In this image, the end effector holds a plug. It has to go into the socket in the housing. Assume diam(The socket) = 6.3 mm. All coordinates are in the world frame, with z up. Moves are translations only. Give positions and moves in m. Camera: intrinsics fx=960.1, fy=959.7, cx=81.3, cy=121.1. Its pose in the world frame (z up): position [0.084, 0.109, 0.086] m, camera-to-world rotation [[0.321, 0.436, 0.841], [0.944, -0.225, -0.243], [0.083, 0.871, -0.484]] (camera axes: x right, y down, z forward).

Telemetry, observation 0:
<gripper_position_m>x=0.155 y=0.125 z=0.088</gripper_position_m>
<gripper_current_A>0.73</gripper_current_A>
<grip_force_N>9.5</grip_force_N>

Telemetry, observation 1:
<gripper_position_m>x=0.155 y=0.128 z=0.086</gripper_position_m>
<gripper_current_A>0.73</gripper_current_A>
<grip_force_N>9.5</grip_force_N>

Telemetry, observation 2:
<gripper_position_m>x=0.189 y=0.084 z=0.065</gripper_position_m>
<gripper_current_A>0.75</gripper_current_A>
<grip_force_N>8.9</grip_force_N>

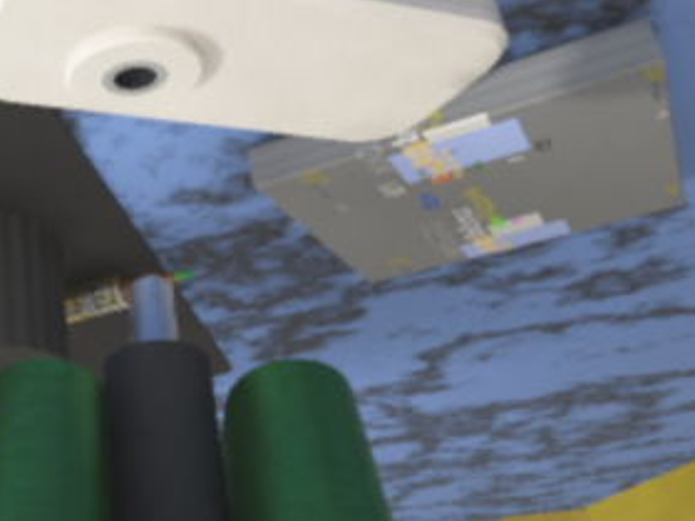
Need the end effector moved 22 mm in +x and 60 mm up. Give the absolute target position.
x=0.211 y=0.084 z=0.125
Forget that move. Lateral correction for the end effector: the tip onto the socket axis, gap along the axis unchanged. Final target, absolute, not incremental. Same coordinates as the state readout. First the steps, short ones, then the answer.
Now at x=0.189 y=0.084 z=0.065
Move by x=0.004 y=0.001 z=0.000
x: 0.189 + 0.004 = 0.193
y: 0.084 + 0.001 = 0.085
z: 0.065 + 0.000 = 0.065
Answer: x=0.193 y=0.085 z=0.065
